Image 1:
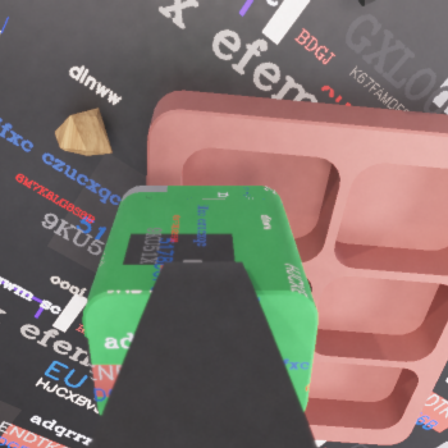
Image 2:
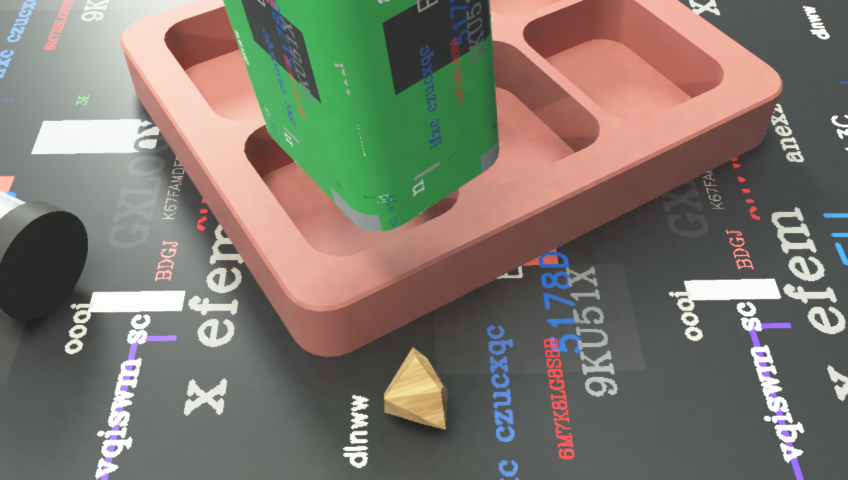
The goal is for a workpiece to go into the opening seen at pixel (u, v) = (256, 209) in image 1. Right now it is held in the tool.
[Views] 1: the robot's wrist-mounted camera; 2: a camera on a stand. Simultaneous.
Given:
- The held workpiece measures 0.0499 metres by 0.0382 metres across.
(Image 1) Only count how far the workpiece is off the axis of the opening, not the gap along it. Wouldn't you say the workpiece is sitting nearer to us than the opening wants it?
Yes
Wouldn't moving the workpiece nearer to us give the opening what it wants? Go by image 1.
No
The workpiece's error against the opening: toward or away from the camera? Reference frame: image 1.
Toward
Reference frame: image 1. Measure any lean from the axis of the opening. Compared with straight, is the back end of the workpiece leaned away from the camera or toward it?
Toward the camera
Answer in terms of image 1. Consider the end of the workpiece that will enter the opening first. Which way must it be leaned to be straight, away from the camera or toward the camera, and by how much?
Toward the camera, 7°
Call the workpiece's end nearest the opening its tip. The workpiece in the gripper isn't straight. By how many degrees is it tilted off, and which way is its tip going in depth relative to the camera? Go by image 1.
7°, tip away from the camera
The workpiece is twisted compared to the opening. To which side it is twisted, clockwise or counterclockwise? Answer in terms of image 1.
Counterclockwise
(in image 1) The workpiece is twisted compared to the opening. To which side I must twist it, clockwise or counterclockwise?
Clockwise
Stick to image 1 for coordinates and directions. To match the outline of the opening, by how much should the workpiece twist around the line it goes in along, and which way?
Clockwise, 5°.
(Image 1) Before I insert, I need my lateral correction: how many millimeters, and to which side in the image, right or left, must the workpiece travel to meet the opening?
18.7 mm, right
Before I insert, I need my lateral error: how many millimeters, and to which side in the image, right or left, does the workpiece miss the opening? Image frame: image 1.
18.7 mm, left
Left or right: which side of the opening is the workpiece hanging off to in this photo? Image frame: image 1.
left
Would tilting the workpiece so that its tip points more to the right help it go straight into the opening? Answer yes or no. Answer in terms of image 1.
yes
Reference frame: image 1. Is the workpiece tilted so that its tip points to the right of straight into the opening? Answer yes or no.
no
